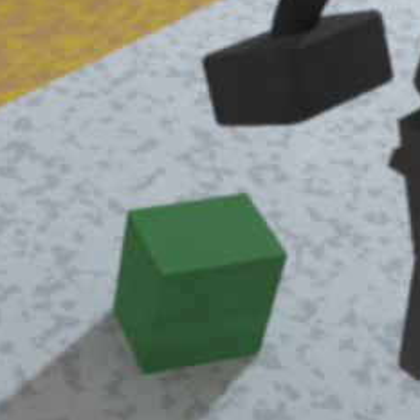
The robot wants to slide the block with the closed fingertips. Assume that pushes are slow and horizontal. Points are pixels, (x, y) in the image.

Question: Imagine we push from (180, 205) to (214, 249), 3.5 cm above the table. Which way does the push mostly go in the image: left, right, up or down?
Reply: down

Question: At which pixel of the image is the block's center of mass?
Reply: (195, 283)

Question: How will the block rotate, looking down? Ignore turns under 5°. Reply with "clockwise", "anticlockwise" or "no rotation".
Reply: clockwise
